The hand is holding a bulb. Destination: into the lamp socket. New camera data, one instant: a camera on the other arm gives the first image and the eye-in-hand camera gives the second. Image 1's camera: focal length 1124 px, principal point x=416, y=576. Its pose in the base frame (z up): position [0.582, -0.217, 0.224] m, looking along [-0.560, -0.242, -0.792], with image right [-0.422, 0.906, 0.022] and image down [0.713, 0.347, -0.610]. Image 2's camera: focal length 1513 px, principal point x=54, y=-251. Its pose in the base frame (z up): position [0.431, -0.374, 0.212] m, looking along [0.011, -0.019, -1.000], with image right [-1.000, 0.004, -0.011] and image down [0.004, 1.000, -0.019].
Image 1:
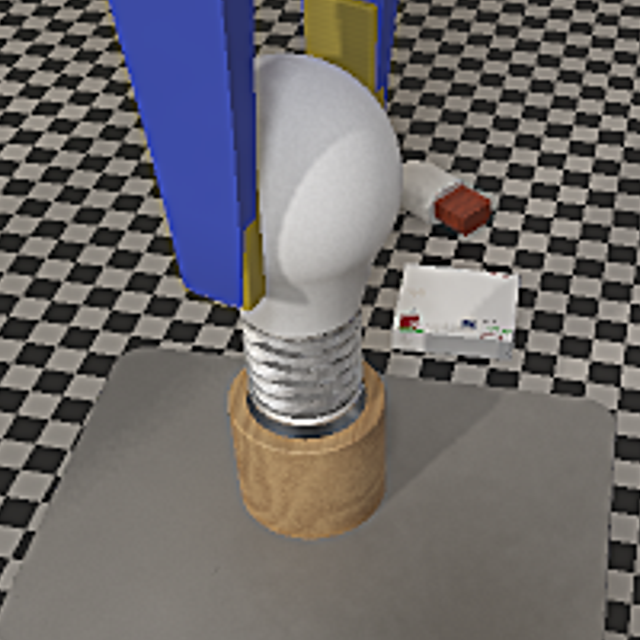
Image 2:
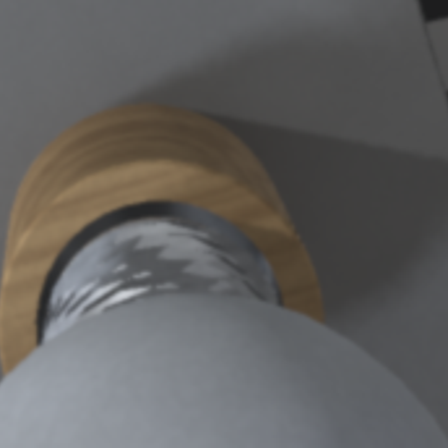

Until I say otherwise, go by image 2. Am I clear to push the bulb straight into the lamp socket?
Yes. It's lined up and straight, so guide it straight in.
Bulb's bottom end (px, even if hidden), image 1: x=306, y=388
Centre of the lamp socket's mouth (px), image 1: x=307, y=396
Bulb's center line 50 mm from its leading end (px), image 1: x=291, y=193
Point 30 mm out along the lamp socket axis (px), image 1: x=299, y=288
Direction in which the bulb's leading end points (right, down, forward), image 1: [-0.02, 0.61, 0.79]
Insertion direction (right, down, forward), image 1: [-0.02, 0.61, 0.79]
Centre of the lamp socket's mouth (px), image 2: x=160, y=326
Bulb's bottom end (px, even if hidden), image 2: x=161, y=333
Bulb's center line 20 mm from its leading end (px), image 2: x=174, y=411
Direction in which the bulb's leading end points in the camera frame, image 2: [0.01, 0.02, 1.00]
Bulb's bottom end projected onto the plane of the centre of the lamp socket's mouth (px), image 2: x=160, y=325
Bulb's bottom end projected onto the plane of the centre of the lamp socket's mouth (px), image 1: x=306, y=396
